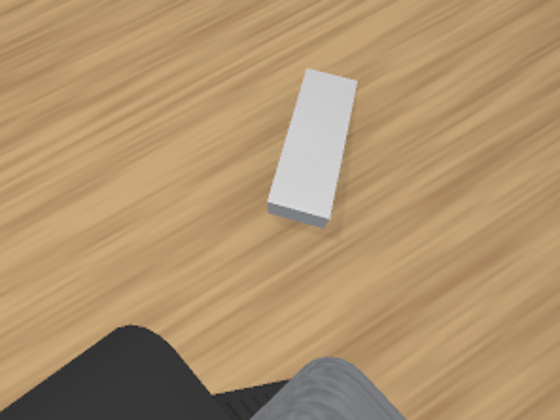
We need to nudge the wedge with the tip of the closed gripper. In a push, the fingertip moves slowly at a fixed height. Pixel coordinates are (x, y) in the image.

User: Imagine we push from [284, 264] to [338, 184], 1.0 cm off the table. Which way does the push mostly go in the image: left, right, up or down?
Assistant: up

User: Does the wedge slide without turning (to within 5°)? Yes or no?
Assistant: No
